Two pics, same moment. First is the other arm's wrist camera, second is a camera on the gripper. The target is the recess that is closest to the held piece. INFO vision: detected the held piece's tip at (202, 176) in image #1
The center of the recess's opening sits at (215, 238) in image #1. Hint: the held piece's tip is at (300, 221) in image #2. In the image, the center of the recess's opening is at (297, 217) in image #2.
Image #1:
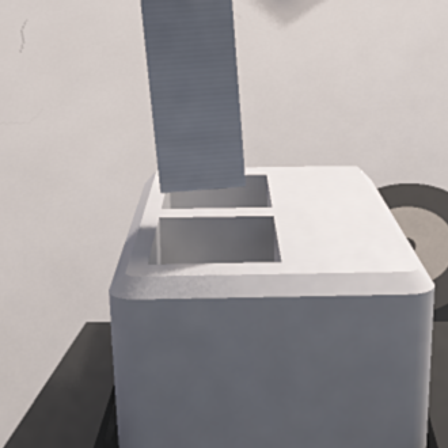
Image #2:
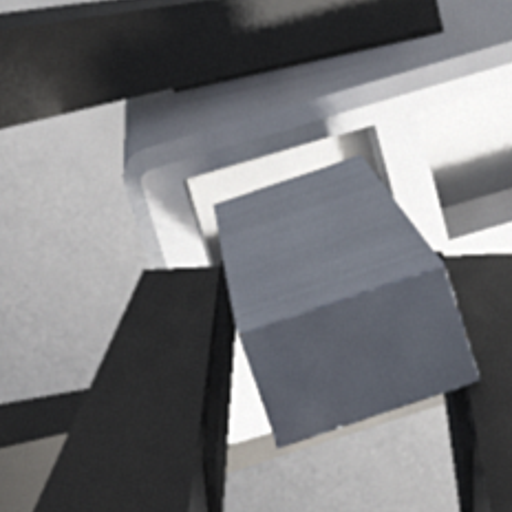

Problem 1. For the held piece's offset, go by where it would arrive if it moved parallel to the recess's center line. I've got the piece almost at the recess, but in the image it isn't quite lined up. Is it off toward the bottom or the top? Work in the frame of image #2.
top

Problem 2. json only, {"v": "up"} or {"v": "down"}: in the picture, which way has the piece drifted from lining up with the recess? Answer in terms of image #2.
{"v": "up"}

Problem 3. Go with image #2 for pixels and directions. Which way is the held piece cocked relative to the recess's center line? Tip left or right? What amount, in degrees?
0°

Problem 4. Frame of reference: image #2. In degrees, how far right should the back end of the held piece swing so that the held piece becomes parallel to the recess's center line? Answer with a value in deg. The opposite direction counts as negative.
0

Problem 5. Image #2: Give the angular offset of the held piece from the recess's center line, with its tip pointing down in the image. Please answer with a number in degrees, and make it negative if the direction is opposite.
3

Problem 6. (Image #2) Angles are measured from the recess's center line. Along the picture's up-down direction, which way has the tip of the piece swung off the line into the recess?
Downward

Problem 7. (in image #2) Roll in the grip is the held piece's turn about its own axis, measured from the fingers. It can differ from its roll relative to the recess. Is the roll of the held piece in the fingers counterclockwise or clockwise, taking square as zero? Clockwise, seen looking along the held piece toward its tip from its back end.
counterclockwise
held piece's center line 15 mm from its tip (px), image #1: (189, 30)
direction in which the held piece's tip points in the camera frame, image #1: [0.06, 0.93, 0.37]
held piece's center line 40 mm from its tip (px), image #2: (346, 326)
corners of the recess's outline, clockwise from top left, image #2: (182, 180), (375, 124), (409, 252), (221, 307)
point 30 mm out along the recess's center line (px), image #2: (329, 305)
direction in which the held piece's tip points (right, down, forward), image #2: [-0.08, -0.26, 0.96]
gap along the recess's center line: 6.9 mm
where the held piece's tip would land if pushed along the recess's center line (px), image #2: (294, 204)
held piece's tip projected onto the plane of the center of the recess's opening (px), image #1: (204, 238)

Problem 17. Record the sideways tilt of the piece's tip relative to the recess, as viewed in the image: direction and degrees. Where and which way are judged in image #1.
Right, 3°

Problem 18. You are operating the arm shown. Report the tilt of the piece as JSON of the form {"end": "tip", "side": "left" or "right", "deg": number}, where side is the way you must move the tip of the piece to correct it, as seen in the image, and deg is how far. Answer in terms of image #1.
{"end": "tip", "side": "left", "deg": 3}
